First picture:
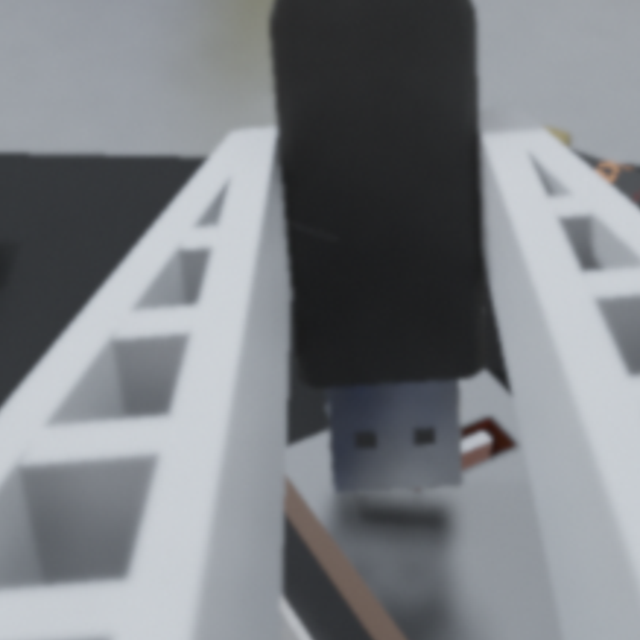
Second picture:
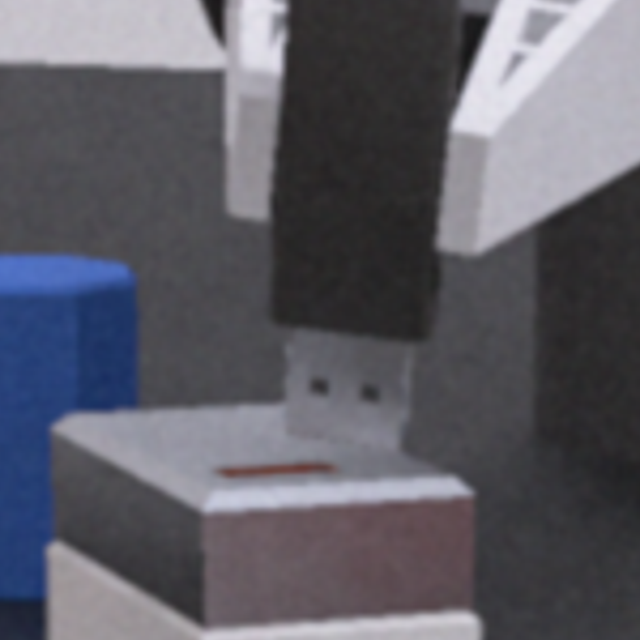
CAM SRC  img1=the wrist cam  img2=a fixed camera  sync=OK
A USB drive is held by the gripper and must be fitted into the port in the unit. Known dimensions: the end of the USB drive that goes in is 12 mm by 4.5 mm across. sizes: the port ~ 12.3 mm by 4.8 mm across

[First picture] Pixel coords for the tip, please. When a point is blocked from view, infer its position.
[396, 476]

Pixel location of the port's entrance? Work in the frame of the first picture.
[454, 452]

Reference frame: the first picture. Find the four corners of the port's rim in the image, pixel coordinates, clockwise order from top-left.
[388, 458], [490, 416], [518, 446], [415, 491]

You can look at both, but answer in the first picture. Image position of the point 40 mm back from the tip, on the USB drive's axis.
[374, 67]

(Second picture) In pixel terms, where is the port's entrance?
[275, 470]

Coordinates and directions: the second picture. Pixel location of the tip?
[344, 435]

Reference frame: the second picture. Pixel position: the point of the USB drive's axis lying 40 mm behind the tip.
[371, 50]

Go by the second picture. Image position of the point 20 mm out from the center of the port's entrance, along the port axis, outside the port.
[274, 270]

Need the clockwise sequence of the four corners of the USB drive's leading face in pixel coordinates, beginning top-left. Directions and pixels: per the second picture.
[290, 419], [405, 434], [399, 451], [282, 435]

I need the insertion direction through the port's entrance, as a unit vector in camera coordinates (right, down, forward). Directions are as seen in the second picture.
[-0.03, 0.94, 0.35]

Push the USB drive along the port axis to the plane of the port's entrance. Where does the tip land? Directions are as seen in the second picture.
[344, 462]

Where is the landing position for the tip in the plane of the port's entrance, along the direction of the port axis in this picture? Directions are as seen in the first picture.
[394, 498]

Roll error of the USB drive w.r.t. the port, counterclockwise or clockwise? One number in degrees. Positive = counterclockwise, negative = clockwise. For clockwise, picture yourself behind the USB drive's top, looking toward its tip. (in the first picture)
-30

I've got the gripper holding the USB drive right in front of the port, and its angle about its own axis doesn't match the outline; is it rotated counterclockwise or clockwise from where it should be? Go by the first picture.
It's rotated 30° clockwise from where it should be.

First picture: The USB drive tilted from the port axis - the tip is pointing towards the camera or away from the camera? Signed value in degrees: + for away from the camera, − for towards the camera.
-10

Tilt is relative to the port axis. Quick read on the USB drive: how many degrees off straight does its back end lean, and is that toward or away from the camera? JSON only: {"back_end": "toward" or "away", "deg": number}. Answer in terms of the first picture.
{"back_end": "away", "deg": 10}

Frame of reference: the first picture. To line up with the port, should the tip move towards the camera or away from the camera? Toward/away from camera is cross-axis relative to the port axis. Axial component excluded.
Away

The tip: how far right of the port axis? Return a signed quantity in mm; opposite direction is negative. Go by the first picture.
-5.3

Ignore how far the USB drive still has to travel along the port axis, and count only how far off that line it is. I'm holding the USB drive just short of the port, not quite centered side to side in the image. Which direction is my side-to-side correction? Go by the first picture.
Rightward.

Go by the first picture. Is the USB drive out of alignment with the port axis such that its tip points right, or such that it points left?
Right

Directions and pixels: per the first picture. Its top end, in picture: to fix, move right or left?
right

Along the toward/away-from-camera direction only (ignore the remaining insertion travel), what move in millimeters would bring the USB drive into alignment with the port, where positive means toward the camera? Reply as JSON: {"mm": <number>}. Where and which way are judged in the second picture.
{"mm": 5.0}

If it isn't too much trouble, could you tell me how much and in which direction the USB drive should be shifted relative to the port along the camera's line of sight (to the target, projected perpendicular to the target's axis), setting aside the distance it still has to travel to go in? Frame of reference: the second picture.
5.0 mm toward the camera
